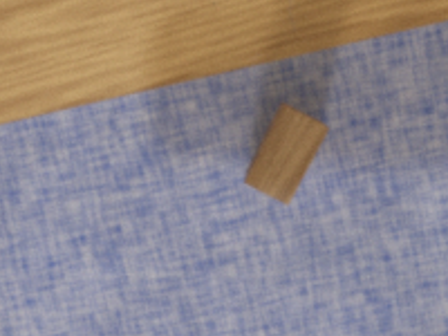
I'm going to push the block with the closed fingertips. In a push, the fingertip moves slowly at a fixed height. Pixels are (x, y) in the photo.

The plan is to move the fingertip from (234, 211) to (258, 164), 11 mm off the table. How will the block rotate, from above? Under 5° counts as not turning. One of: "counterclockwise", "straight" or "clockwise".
clockwise
